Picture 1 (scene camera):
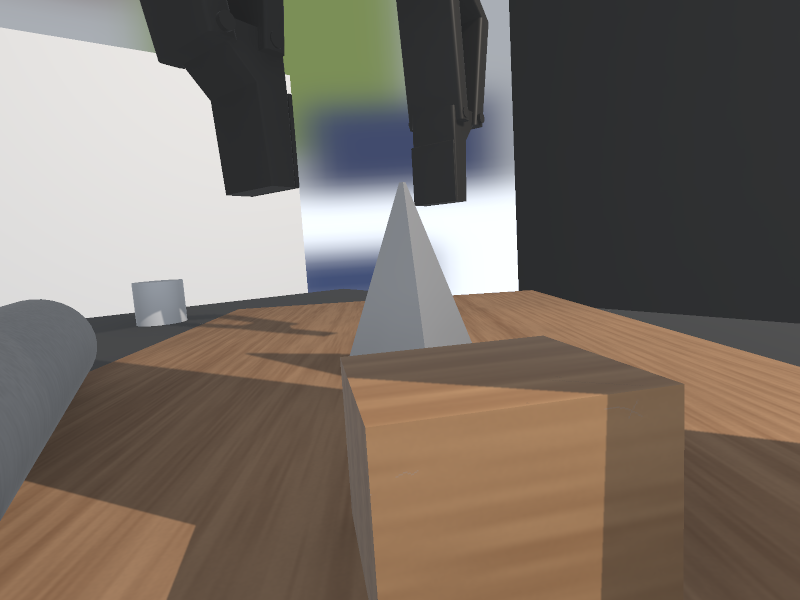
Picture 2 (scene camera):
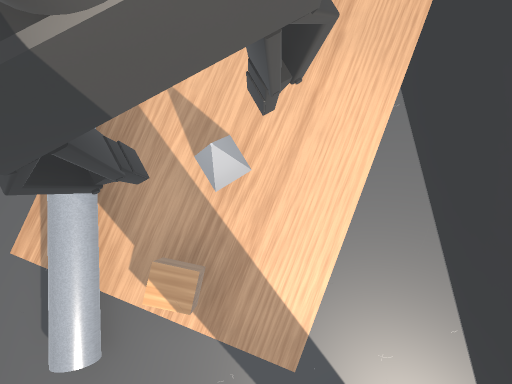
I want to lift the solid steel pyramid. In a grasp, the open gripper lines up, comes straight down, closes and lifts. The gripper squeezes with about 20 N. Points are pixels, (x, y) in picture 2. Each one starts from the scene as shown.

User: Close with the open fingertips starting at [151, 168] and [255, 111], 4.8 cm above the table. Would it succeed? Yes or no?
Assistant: Yes

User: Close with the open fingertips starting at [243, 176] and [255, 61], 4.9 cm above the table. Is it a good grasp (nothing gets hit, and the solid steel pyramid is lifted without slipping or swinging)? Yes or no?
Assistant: No

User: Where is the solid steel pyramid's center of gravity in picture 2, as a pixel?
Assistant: [220, 159]

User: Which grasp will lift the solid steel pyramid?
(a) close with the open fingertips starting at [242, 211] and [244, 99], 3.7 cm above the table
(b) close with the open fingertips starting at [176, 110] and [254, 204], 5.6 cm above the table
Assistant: (b)

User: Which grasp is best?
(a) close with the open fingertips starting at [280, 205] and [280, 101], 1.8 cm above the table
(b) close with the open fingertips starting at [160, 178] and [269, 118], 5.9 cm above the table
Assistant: (b)

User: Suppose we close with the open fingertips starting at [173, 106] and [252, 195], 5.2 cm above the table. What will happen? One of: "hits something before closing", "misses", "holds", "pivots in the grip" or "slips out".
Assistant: holds
